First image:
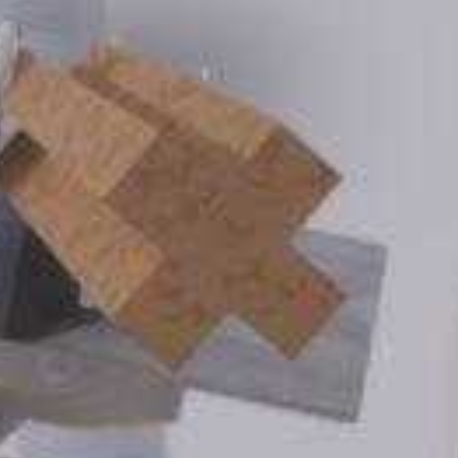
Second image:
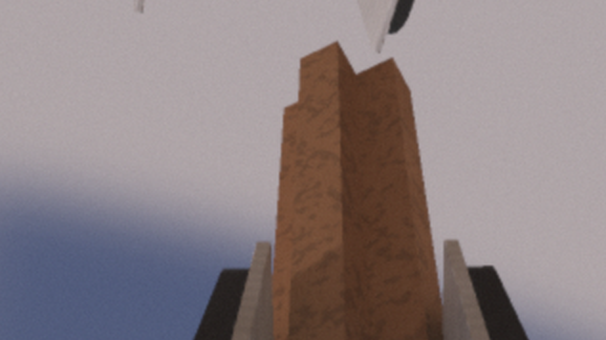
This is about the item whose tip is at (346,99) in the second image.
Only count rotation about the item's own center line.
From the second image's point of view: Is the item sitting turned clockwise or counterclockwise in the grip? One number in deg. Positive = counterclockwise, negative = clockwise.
26

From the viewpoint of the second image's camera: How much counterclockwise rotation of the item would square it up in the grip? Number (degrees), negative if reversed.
-26

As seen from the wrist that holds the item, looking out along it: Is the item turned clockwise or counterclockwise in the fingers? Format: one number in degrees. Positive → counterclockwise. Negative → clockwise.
26

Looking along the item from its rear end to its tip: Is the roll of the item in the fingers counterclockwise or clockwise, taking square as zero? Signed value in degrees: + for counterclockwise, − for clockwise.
26
